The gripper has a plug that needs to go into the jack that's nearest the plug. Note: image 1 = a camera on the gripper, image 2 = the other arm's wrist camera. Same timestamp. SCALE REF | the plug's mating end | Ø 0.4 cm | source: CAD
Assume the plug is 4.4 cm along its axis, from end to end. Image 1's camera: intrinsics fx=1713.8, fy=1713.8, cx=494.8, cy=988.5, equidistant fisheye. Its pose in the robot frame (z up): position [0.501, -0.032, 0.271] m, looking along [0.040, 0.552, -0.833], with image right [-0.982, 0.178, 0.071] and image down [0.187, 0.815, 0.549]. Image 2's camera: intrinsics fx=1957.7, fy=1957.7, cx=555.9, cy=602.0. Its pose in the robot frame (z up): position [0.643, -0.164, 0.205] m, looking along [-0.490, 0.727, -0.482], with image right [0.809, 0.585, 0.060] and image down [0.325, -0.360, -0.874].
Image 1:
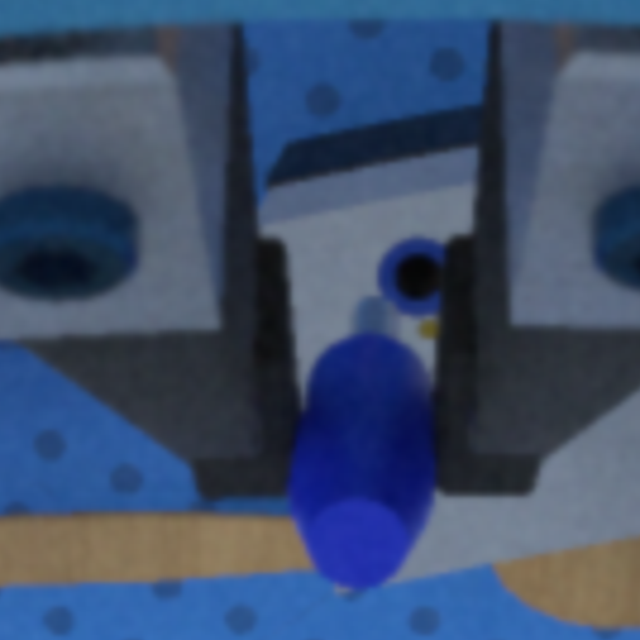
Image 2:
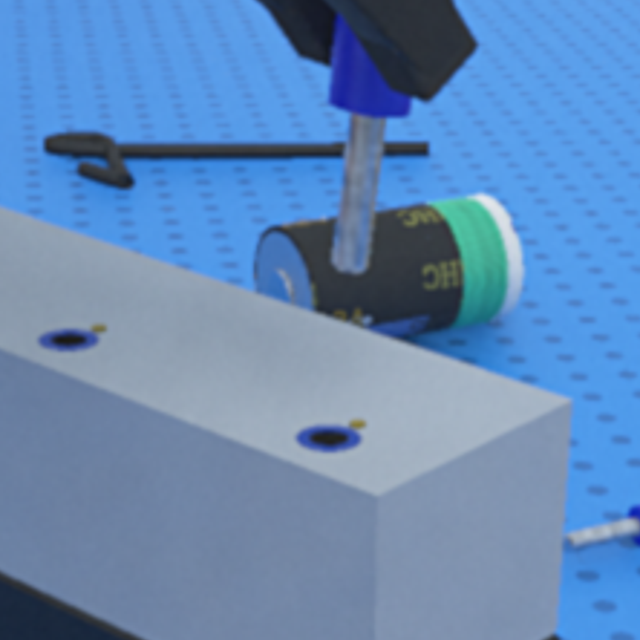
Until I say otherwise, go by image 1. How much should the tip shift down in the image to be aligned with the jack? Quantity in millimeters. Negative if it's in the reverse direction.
0.5
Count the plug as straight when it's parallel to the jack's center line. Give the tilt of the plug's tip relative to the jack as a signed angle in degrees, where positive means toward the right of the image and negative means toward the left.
+2°
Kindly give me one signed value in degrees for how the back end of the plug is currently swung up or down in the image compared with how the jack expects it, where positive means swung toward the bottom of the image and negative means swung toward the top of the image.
+7°
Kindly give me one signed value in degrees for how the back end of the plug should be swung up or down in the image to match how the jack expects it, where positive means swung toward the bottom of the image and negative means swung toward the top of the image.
-7°
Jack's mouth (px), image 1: (418, 277)
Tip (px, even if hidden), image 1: (374, 317)
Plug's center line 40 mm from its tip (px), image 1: (359, 515)
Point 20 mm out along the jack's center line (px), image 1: (425, 316)
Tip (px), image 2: (349, 269)
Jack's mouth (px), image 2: (328, 438)
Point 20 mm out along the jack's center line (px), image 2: (329, 276)
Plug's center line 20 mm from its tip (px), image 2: (371, 88)
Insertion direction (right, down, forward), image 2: [-0.06, 0.87, 0.48]
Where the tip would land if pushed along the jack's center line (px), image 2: (347, 451)
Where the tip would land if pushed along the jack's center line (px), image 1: (373, 273)
